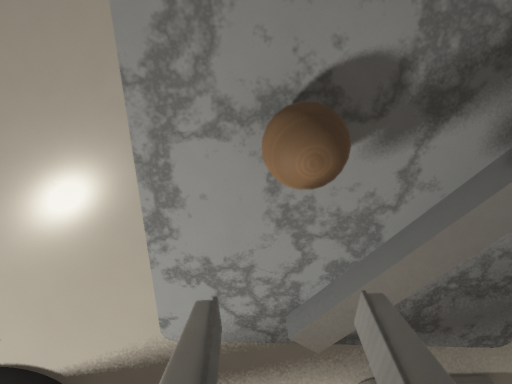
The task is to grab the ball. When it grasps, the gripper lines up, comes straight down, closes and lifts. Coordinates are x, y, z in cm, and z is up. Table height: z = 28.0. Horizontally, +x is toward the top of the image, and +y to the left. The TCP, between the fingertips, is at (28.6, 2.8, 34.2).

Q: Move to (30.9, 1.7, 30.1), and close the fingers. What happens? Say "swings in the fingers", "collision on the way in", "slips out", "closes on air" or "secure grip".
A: slips out

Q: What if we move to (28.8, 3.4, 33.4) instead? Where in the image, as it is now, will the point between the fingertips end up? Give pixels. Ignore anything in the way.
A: (267, 284)

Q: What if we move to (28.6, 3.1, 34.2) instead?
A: (279, 310)

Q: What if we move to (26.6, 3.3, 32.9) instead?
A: (269, 314)
